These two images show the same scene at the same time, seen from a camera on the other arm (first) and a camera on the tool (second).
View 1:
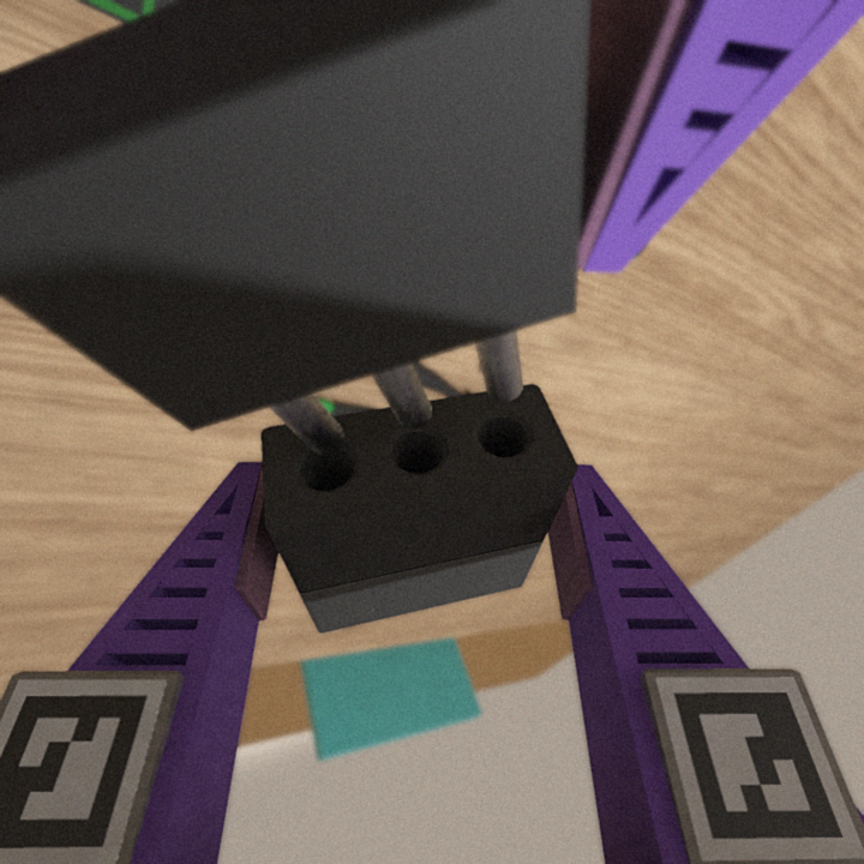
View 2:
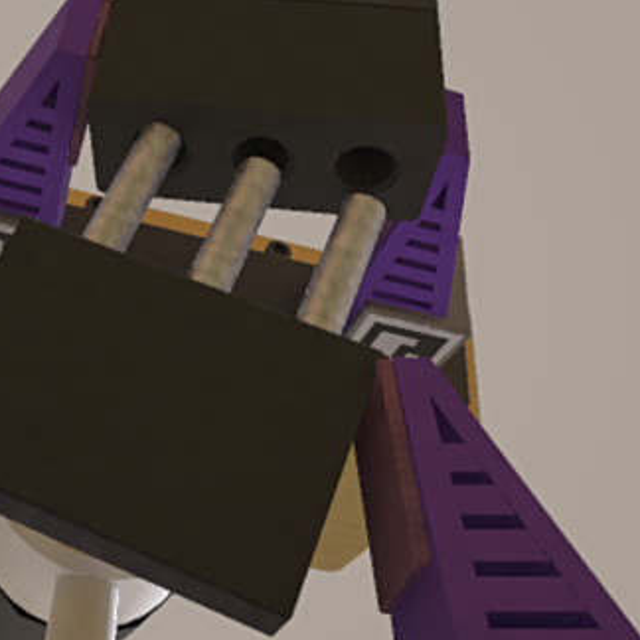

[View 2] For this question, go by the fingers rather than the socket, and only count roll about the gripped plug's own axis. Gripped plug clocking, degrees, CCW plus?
+2°

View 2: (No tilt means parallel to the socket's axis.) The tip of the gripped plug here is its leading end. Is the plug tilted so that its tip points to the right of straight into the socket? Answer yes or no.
yes

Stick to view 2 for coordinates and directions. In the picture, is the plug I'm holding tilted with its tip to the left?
No

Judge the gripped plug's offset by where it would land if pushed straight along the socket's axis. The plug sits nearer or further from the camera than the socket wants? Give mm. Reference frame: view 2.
Nearer, 2.8 mm.

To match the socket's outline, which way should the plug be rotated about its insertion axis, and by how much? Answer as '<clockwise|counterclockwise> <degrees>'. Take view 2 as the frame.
counterclockwise 2

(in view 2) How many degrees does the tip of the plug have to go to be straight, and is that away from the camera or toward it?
7°, away from the camera
